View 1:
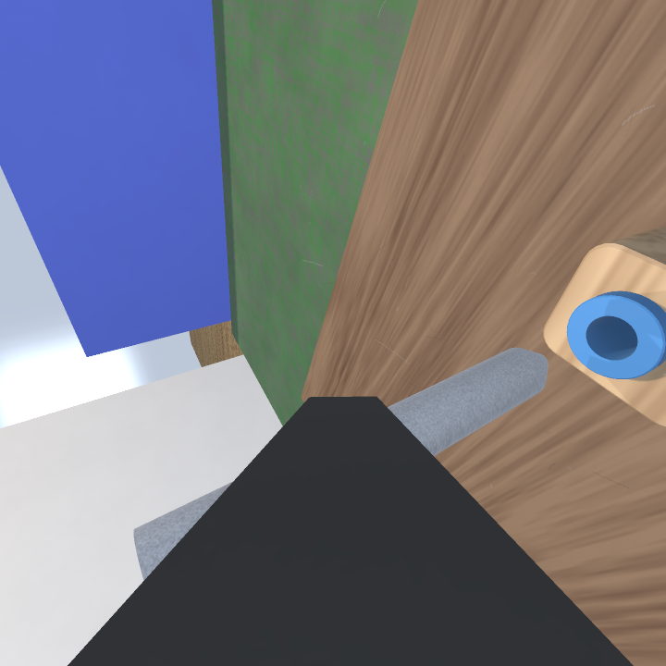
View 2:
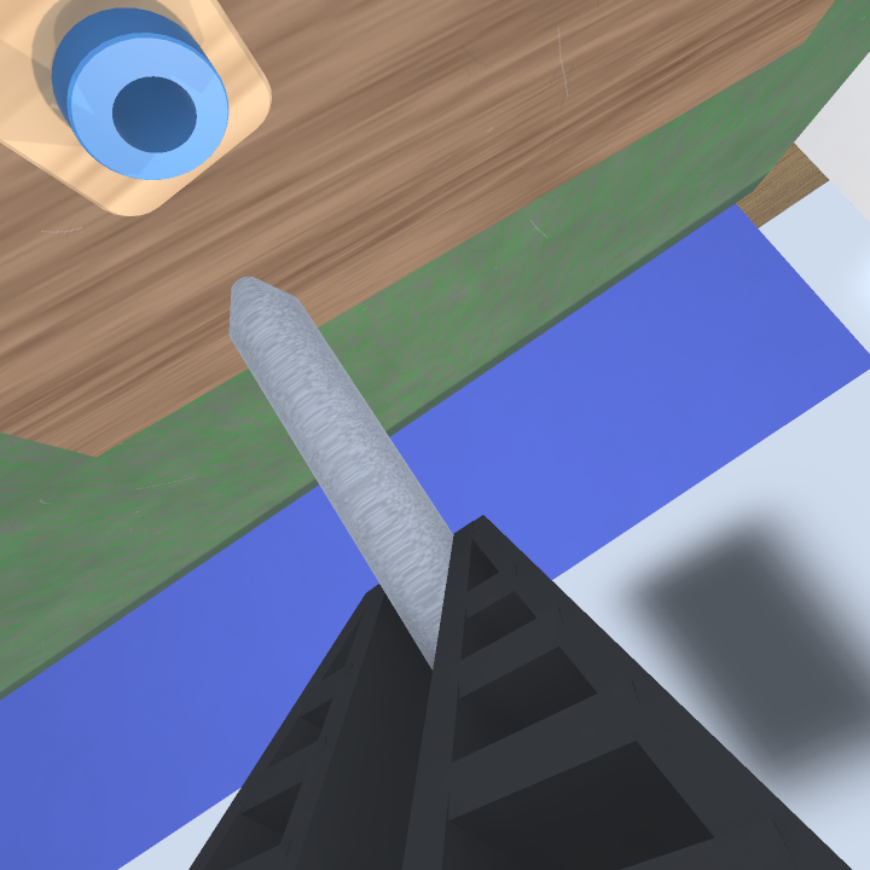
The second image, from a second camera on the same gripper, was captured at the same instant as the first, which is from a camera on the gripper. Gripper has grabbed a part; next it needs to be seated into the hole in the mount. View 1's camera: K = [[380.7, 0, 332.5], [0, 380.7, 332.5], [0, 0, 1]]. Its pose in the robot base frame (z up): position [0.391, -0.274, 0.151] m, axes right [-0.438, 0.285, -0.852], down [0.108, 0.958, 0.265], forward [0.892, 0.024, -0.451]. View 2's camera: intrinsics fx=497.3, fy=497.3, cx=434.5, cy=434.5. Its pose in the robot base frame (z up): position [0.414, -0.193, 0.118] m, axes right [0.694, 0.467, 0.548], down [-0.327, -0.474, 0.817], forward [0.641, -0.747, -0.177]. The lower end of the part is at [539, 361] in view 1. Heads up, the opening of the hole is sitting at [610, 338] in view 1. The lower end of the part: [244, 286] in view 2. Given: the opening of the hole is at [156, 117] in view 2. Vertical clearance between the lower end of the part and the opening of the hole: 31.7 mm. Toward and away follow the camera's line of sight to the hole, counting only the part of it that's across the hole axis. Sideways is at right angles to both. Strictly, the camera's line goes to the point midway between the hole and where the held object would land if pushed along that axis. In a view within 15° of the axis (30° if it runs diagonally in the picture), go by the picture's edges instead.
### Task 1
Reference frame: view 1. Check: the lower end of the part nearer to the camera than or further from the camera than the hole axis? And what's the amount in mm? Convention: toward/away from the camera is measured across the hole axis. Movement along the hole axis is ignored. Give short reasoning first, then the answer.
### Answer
View 1: tip at [539, 361], hole at [610, 338]
View 2: tip at [244, 286], hole at [156, 117]
Let g be the gap along the axis, d the offset away from view 1's camera, and s the offset downward in view 1
s ≈ -2.6 mm
In view 1 it looks 14.2 mm out along the axis: 0.5 g + 0.86 d + 0.02 s = 14.2
In view 2 it looks -2.5 mm across the axis (right is positive): 0.98 d + 0.2 s = -2.5
Solving: g = 32.0 mm, d = -2.0 mm
Final answer: Nearer, 2.0 mm

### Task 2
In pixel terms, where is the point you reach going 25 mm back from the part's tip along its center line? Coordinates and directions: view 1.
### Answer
[466, 401]

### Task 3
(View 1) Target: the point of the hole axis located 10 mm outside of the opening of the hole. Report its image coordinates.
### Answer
[590, 348]

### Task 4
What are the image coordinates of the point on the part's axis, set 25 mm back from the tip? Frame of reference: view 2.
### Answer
[329, 421]

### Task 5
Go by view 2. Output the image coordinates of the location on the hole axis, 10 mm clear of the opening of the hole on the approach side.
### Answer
[185, 163]

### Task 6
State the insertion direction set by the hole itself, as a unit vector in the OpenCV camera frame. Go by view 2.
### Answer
[-0.55, -0.82, 0.18]

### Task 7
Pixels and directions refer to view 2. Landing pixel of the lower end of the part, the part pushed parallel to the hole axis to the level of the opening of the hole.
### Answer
[149, 135]

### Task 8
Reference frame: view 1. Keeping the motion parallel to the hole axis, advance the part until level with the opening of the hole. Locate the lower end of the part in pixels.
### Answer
[610, 326]
